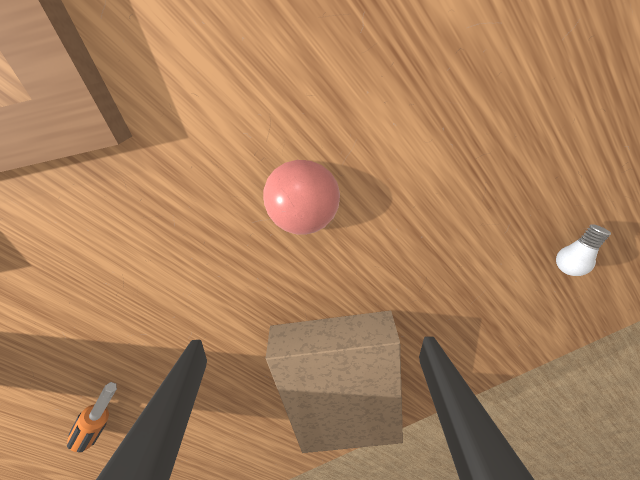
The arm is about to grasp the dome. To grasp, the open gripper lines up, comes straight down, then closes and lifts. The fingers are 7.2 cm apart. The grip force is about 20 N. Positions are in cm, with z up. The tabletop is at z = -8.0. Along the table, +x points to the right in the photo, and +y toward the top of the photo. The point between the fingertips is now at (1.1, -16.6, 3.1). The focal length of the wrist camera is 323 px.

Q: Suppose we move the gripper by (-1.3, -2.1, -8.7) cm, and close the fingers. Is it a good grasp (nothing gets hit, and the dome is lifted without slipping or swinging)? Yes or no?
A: No
